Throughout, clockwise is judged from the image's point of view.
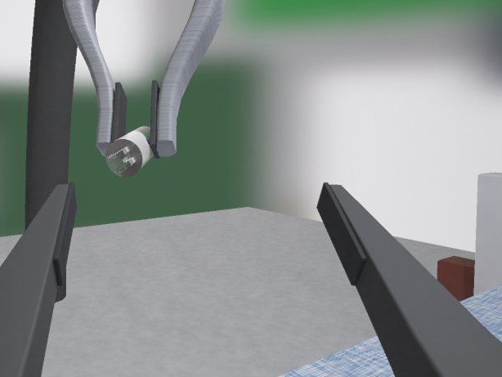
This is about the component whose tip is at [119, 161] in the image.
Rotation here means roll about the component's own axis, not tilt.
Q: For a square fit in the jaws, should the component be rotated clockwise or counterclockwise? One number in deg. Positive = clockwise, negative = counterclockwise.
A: 28

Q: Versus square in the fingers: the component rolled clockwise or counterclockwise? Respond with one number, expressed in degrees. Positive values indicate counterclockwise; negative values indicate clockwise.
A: 28
